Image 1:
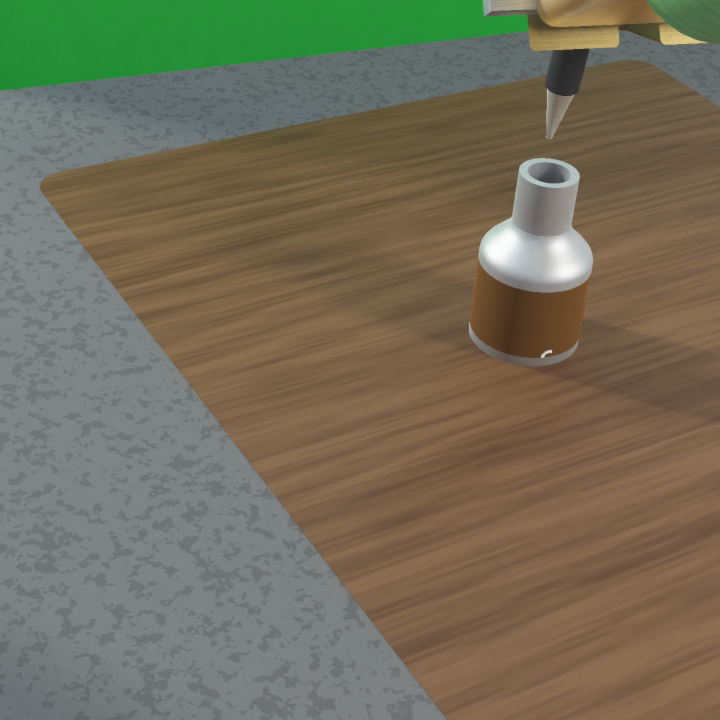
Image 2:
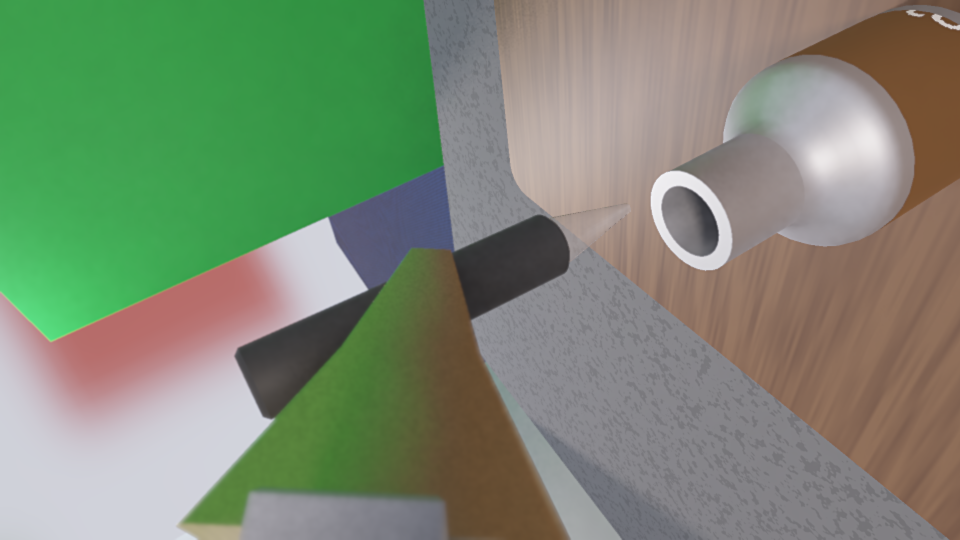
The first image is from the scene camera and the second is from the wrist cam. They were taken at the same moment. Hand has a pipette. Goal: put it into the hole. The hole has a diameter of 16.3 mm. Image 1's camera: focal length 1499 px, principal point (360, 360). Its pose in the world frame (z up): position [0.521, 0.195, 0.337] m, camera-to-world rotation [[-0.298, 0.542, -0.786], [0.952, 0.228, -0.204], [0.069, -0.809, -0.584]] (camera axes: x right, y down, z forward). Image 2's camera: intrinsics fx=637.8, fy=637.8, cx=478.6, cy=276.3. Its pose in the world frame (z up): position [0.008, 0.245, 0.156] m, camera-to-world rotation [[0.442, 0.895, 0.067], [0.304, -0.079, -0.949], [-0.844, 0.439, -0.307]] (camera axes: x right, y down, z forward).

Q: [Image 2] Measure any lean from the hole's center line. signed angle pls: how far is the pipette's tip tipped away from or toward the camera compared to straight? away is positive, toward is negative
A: +5°
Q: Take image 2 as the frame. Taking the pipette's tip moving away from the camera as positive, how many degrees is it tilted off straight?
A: 5°
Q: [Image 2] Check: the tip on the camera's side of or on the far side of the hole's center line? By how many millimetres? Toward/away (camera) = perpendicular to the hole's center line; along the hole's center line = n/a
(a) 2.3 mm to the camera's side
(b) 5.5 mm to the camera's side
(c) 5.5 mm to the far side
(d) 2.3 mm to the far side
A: d
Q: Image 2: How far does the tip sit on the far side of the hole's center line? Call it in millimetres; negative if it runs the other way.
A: 2.3
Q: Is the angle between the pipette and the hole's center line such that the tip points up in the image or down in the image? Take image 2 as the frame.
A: down
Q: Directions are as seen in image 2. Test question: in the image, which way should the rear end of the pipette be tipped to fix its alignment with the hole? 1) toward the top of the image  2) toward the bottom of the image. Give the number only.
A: 2
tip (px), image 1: (548, 137)
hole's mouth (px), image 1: (549, 172)
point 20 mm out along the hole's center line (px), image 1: (557, 124)
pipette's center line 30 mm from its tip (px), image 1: (567, 63)
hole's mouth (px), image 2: (688, 221)
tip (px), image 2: (627, 207)
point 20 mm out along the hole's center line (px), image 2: (614, 263)
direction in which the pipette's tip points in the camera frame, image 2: [0.84, -0.39, 0.38]
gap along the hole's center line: 9.8 mm
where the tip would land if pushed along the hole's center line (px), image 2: (663, 189)
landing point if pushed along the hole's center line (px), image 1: (545, 161)
